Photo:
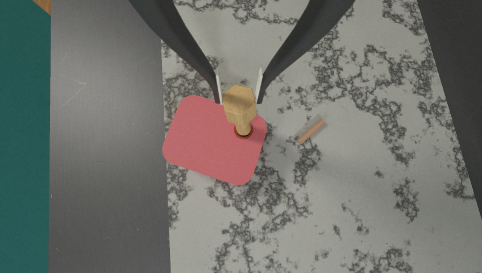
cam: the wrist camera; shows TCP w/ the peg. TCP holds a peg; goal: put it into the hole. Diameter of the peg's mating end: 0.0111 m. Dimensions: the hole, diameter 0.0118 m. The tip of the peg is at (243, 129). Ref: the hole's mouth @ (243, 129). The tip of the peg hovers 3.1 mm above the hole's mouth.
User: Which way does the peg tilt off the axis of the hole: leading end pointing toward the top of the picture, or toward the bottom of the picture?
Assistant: Down
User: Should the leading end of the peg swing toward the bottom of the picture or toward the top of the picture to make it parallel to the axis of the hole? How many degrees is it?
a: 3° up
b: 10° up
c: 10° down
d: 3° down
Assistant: b
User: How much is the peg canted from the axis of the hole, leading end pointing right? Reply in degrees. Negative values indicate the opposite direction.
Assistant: 6
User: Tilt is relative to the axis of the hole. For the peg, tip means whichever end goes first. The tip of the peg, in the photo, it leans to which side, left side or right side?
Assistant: right
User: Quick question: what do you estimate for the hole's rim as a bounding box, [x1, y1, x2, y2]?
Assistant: [236, 122, 251, 136]
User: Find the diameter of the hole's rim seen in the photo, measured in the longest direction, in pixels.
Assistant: 15
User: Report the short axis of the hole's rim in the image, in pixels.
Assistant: 15
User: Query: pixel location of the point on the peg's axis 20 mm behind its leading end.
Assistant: (241, 118)
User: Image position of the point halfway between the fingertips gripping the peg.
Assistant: (238, 101)
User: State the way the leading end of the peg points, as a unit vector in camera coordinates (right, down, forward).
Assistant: [0.09, 0.34, 0.94]
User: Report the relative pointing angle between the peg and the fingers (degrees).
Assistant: 7
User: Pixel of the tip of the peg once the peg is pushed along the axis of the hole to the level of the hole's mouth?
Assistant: (243, 129)
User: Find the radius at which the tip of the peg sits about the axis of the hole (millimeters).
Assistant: 0.3
